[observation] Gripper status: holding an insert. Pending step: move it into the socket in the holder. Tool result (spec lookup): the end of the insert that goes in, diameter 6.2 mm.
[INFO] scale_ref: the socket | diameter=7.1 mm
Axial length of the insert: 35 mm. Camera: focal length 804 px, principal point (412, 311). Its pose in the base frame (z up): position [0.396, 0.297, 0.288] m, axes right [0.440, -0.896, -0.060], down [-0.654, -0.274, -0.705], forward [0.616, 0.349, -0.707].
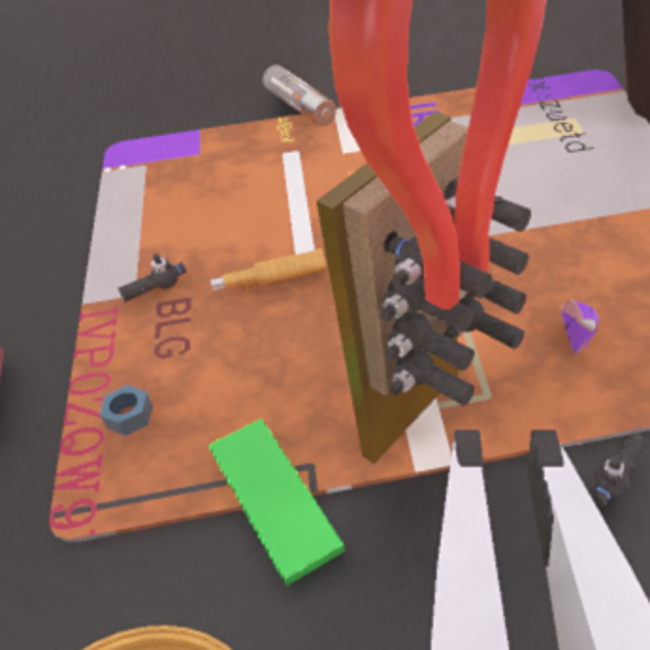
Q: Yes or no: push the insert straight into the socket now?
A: Yes. It's lined up and straight, so guide it straight in.
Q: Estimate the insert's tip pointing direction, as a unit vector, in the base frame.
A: [0.20, 0.98, 0.00]
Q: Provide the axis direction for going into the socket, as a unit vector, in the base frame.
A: [0.20, 0.98, 0.00]
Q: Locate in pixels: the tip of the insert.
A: (395, 244)
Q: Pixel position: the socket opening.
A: (390, 241)
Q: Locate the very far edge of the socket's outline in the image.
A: (395, 243)
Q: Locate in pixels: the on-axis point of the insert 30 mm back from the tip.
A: (470, 279)
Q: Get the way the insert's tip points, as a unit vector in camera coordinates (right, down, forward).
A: [-0.79, -0.40, 0.47]
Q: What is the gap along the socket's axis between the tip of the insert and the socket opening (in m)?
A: 0.0020 m
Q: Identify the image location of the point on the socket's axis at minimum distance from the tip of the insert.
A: (395, 243)
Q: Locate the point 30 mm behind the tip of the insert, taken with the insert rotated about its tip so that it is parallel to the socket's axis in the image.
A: (470, 279)
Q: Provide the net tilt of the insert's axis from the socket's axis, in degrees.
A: 0.1 degrees
